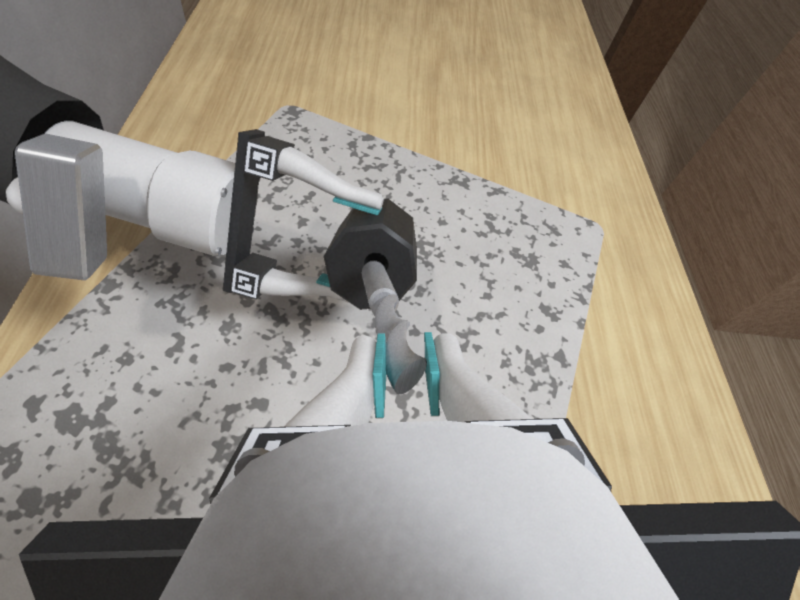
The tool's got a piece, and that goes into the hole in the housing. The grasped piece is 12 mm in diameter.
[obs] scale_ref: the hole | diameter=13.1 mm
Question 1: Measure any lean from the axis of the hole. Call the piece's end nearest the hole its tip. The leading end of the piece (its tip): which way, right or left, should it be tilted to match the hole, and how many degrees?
Right, 8°
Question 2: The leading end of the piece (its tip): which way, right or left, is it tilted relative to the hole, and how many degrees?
Left, 8°
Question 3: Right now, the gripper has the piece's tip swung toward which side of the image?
Left
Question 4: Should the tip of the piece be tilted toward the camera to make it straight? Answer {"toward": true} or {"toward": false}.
{"toward": true}
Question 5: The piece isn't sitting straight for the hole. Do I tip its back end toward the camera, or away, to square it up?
Away
